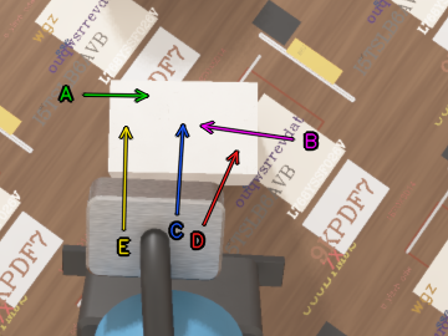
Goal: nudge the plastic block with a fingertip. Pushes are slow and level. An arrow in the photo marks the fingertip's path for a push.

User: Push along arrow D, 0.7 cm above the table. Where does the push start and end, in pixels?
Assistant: From (204, 224) to (236, 152)

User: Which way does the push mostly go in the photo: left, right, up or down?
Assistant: up

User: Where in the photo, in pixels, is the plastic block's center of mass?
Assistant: (182, 135)

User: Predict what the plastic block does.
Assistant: It slides, and turns counterclockwise by about 25° (seen from above).
